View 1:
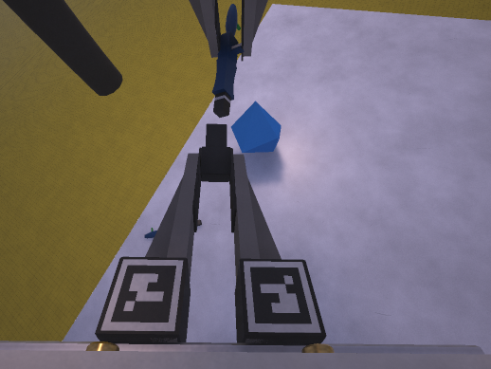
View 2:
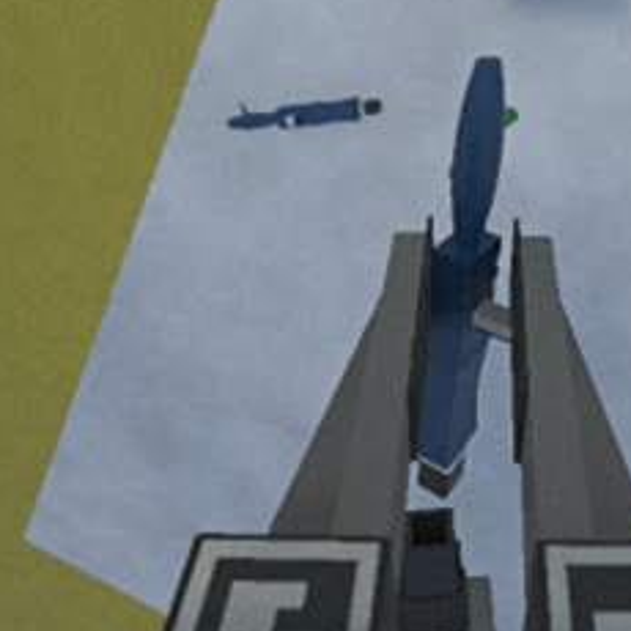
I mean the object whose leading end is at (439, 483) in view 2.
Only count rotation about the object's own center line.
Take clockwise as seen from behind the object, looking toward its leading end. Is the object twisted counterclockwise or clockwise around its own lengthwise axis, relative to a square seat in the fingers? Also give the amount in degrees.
Clockwise, 29°
